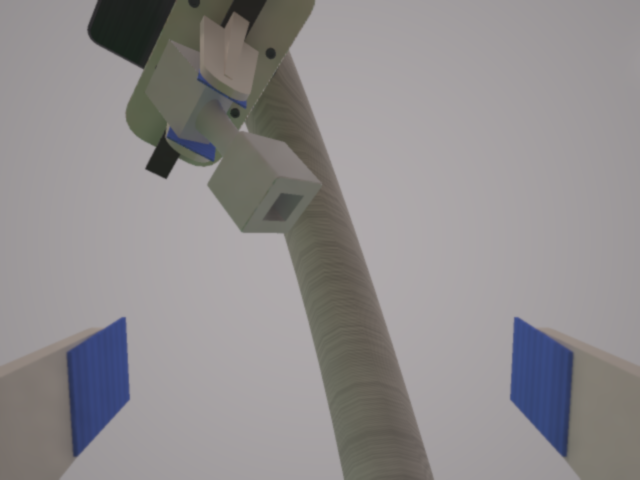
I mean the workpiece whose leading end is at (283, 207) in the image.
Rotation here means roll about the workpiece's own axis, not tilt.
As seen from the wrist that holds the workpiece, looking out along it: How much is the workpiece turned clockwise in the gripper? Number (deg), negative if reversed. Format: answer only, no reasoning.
0
